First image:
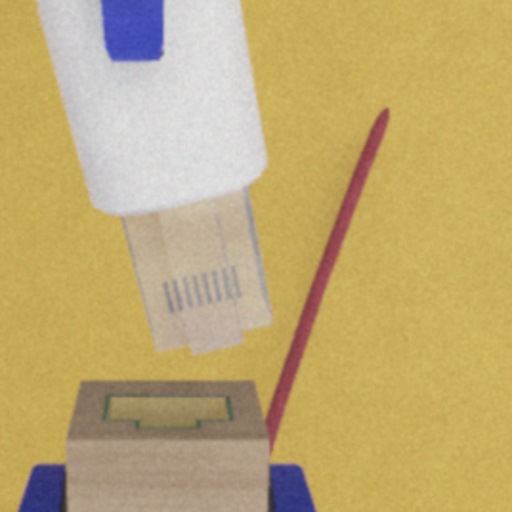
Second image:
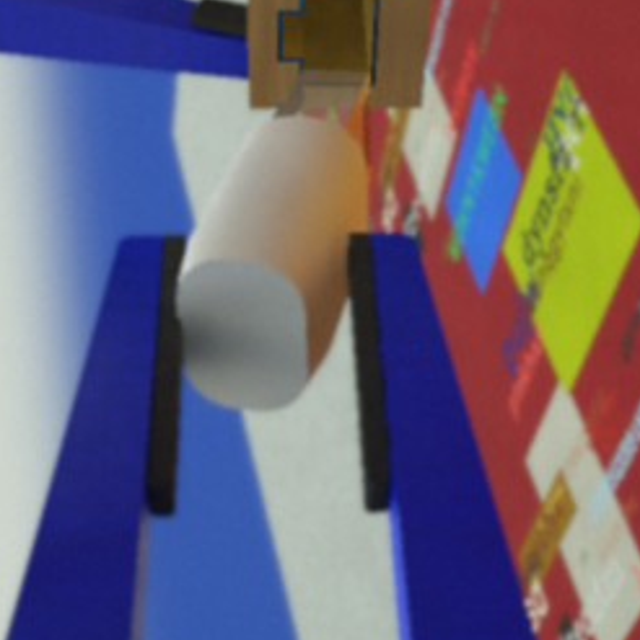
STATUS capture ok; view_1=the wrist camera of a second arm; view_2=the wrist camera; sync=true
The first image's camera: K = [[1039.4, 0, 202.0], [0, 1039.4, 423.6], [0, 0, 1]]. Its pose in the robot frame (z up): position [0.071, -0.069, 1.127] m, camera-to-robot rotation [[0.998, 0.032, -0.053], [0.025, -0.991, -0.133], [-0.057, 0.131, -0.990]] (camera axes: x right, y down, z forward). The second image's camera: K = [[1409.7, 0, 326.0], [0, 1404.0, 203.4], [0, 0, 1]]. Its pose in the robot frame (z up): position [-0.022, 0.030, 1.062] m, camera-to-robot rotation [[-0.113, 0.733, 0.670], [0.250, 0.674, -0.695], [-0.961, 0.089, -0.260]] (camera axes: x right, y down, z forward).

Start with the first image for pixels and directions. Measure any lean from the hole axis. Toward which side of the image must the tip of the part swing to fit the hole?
Left
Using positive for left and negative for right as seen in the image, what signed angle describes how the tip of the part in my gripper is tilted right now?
-12.2°
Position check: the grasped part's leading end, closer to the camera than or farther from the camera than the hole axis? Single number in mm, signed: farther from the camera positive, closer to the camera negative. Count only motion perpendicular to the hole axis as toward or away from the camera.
-0.2
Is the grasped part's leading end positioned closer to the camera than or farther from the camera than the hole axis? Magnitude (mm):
closer, 0.2 mm
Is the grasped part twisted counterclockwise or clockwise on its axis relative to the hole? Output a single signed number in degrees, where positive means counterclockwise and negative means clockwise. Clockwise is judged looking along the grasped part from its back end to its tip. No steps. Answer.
4.1
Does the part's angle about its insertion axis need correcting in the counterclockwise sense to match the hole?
No.
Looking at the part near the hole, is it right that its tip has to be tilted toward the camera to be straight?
Yes
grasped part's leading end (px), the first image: (210, 324)
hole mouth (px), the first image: (167, 408)
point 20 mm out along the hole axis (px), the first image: (168, 210)
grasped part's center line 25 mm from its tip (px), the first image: (154, 72)
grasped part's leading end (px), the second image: (337, 123)
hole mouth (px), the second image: (338, 35)
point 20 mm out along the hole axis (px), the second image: (347, 163)
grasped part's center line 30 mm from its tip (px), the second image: (267, 282)
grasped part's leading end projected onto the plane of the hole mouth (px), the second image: (334, 69)
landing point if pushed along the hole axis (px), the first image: (209, 409)
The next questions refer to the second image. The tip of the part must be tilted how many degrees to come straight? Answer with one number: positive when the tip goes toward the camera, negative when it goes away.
+14.0°
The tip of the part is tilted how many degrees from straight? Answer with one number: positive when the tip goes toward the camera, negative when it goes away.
-14.0°
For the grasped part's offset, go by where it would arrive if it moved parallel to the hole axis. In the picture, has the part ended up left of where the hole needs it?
Yes
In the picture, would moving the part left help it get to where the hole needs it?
No
